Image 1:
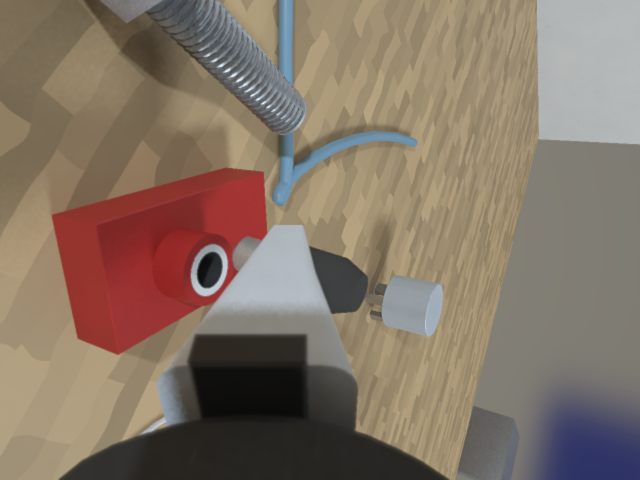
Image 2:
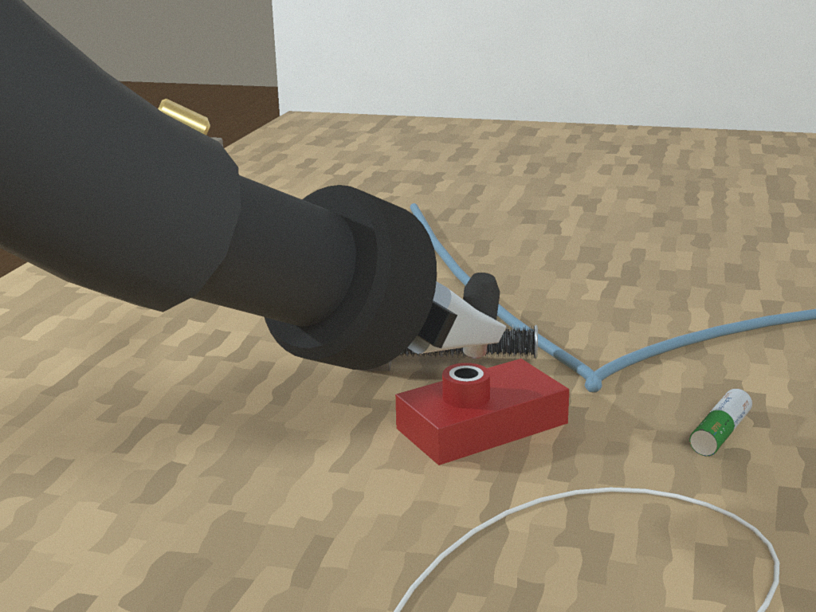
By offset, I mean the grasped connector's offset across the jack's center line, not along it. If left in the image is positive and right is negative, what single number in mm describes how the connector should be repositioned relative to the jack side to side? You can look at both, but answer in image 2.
+3.9 mm

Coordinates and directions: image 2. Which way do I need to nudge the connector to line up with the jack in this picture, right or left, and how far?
Left, 3.9 mm

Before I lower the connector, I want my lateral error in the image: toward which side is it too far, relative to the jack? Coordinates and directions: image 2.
The right.

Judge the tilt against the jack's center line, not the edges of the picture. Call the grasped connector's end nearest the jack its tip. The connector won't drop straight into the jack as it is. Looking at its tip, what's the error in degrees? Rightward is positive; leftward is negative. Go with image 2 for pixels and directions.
-6°

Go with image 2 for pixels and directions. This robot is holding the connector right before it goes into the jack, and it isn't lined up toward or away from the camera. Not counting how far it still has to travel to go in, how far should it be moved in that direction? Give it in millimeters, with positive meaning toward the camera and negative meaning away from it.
+8.1 mm

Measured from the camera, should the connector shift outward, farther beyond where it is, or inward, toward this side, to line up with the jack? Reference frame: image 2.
Inward

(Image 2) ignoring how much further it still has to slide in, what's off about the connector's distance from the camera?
it's too far

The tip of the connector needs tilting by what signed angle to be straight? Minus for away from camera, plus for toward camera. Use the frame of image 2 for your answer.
+5°

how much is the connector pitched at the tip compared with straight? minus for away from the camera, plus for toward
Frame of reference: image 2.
-5°

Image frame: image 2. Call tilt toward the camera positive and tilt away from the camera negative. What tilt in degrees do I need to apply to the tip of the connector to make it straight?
+5°
